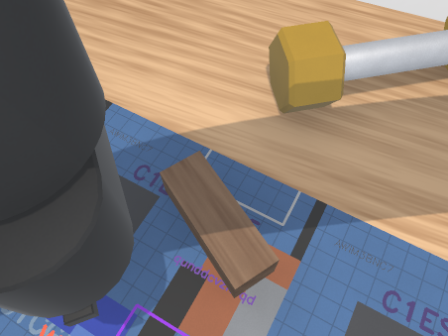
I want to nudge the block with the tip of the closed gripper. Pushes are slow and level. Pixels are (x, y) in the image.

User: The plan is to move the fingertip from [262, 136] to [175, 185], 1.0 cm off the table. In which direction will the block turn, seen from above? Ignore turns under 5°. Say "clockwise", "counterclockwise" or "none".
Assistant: counterclockwise
